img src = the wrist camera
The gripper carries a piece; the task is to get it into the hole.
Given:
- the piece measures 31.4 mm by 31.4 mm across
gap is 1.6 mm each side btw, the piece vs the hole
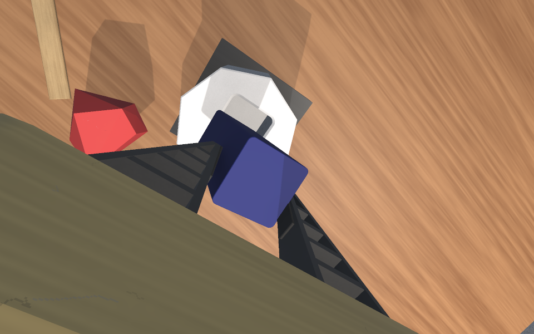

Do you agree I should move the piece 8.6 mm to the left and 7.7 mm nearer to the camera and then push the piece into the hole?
No. That move goes the wrong way. Swing the piece's tail end 14° to the left and 8° further from the camera, pivoting on its tip. Shift the piece 8.6 mm to the right and 7.7 mm nearer to the camera. Then push it straight in.
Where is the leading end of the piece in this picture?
[226, 140]
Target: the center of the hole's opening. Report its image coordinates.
[242, 126]
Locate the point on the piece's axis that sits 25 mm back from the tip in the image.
[233, 149]
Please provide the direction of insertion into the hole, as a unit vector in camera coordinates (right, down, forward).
[-0.02, -0.38, 0.93]
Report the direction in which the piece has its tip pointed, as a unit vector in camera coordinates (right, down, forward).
[-0.30, -0.31, 0.90]
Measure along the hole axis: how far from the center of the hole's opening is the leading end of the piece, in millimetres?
Can't tell exactly from nearly end-on: roughly 12 to 34 mm. A look from the side would settle it.
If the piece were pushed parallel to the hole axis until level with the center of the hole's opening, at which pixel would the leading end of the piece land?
[228, 133]
